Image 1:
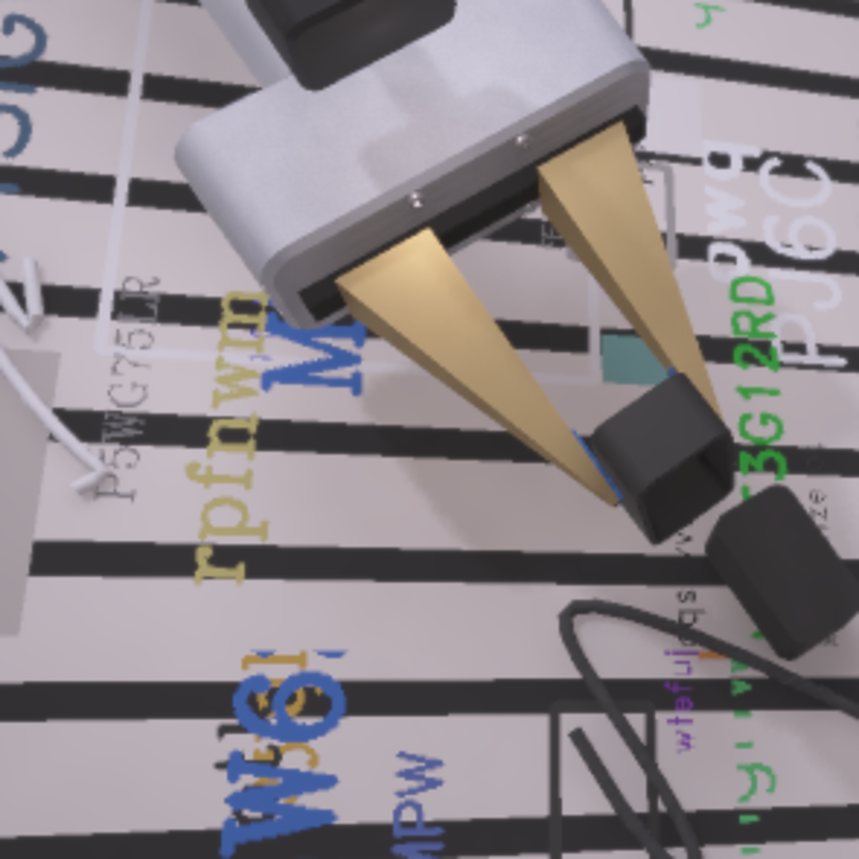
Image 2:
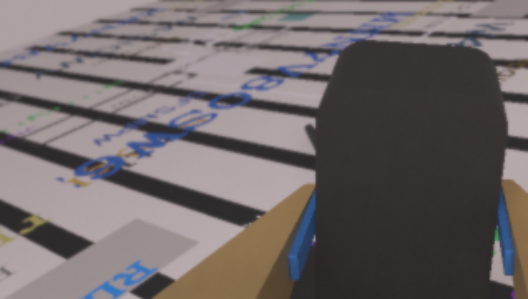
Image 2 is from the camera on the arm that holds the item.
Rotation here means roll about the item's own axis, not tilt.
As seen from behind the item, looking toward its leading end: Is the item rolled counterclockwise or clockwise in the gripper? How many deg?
clockwise, 5 deg

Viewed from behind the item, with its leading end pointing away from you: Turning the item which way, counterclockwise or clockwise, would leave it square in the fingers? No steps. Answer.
counterclockwise

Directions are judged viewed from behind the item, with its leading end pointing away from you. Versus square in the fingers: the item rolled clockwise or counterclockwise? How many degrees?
clockwise, 5 deg

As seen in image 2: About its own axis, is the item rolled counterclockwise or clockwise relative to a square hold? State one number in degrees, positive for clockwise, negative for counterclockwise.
5

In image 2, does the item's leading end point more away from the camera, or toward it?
away
